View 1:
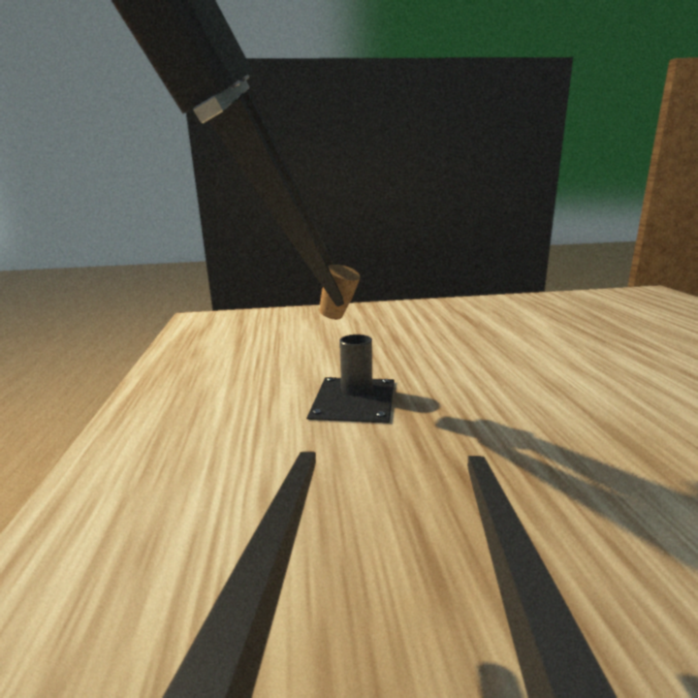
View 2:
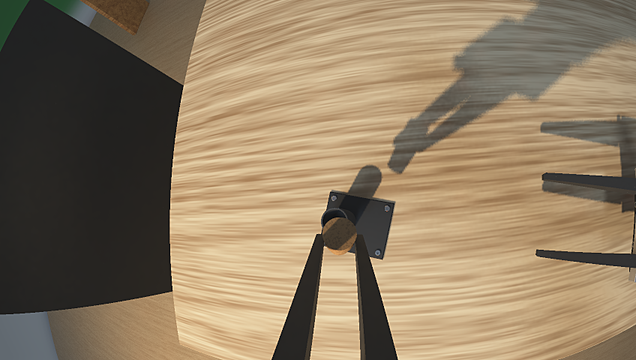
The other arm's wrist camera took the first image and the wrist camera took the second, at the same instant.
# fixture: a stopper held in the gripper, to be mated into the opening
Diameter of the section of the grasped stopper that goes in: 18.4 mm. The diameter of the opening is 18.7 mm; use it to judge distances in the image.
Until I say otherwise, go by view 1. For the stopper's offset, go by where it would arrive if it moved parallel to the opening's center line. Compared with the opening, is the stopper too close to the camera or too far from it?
Too close
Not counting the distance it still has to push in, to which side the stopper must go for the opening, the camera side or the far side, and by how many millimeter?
To the far side, 10 mm.
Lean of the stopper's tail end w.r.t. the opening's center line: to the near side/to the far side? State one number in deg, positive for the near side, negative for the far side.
12
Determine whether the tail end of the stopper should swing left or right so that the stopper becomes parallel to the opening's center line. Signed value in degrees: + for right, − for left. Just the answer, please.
-18
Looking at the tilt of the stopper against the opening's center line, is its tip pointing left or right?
left
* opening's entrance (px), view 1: [355, 339]
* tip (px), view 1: [331, 313]
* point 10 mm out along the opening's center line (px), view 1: [355, 324]
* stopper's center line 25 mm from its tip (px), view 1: [342, 276]
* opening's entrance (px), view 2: [334, 221]
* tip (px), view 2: [339, 244]
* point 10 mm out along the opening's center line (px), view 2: [330, 221]
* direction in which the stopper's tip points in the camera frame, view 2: [0.07, 0.45, 0.89]
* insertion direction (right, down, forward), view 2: [0.30, 0.16, 0.94]
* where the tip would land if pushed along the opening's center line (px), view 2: [345, 242]
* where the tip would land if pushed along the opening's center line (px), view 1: [332, 345]
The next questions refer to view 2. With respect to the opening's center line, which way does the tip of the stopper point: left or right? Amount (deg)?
left, 13°
